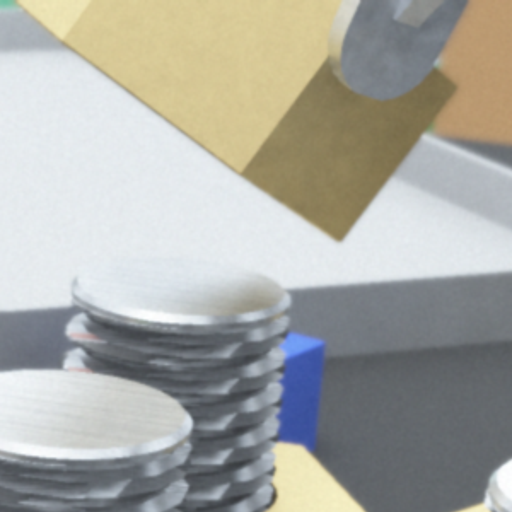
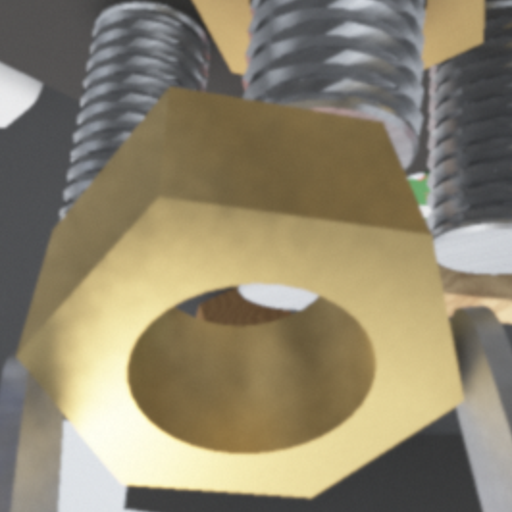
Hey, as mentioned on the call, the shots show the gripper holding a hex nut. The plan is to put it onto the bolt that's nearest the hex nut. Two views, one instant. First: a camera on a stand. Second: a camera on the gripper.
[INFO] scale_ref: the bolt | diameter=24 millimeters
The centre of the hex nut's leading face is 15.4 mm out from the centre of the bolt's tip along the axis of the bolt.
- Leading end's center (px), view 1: (172, 119)
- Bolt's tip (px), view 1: (180, 285)
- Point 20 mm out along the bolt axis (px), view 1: (195, 97)
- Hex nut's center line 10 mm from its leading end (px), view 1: (229, 42)
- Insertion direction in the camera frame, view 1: [-0.05, 0.94, 0.34]
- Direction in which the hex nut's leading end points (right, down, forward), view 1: [-0.59, 0.79, 0.17]
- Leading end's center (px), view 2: (242, 252)
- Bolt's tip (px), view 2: (326, 154)
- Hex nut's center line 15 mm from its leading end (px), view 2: (249, 340)
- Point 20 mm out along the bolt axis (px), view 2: (316, 302)
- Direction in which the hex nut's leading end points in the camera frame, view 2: [-0.04, -0.66, 0.75]
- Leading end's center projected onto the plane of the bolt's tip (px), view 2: (254, 138)
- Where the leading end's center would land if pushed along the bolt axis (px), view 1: (161, 259)
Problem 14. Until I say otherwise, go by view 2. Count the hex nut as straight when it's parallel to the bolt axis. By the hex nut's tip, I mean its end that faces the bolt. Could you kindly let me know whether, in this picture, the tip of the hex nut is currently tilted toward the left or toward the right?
The tip is tilted toward the left.
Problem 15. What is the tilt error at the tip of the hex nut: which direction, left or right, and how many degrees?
Left, 8°
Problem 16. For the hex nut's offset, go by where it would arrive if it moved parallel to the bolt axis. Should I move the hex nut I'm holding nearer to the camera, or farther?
I should move it farther.
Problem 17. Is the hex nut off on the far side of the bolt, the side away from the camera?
No
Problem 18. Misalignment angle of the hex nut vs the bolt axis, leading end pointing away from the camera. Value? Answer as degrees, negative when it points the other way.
33
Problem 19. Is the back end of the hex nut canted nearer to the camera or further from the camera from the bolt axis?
Nearer
